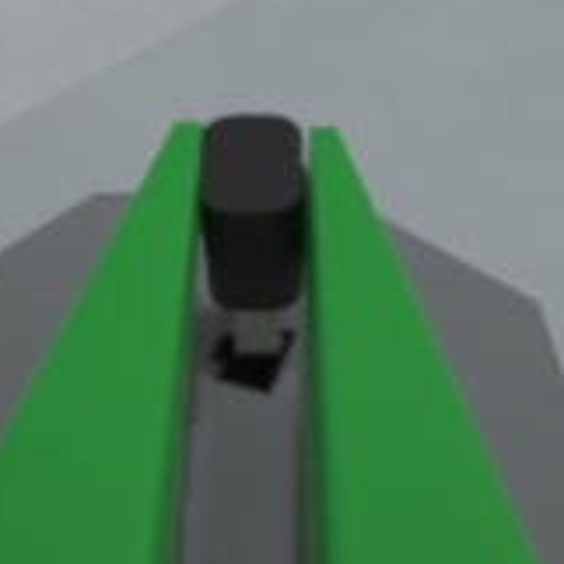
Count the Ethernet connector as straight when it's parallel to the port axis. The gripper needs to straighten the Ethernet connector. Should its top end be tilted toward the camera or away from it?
away

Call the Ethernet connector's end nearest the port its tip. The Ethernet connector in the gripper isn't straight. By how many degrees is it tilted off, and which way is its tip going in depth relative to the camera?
10.7°, tip away from the camera

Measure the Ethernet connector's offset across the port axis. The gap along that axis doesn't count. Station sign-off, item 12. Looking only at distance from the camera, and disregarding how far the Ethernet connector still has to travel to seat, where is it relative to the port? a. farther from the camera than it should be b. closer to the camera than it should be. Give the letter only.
a

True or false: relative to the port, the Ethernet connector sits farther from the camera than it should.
True

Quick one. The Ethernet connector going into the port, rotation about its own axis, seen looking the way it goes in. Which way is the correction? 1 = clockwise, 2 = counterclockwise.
1

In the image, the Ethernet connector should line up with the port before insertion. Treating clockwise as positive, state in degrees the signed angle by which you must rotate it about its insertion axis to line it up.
+17.4°

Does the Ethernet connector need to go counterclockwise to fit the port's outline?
No

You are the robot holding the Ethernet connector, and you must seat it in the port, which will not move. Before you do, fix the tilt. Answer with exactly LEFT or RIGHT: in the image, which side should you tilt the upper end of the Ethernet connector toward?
RIGHT

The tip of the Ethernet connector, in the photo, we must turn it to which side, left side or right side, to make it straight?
left

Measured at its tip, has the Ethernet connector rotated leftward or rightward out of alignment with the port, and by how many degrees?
Rightward, 3.2°
